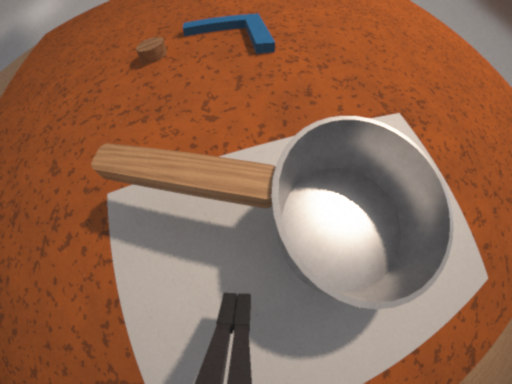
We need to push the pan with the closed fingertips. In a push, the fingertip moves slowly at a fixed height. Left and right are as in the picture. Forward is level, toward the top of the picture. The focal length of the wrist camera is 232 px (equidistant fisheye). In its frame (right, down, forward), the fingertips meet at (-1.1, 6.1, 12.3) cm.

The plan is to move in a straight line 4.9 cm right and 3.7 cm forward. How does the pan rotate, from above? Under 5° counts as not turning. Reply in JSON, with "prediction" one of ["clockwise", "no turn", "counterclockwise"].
{"prediction": "no turn"}

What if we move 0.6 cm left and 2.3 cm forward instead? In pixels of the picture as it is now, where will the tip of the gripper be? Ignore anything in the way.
(228, 259)

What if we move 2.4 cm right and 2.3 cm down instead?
(274, 298)
